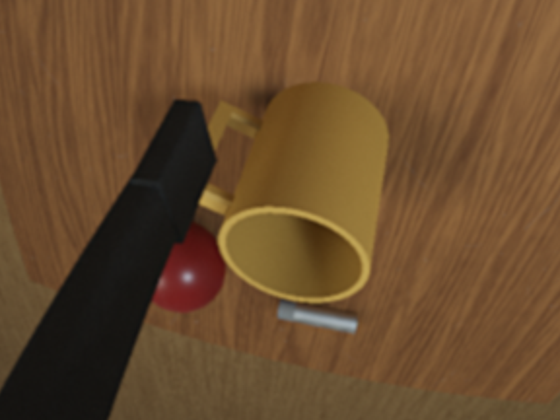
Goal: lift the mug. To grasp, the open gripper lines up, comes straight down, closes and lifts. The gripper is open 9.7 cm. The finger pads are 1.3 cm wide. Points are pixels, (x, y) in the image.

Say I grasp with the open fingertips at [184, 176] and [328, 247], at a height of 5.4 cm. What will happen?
A finger catches its edge, and pushes it aside.
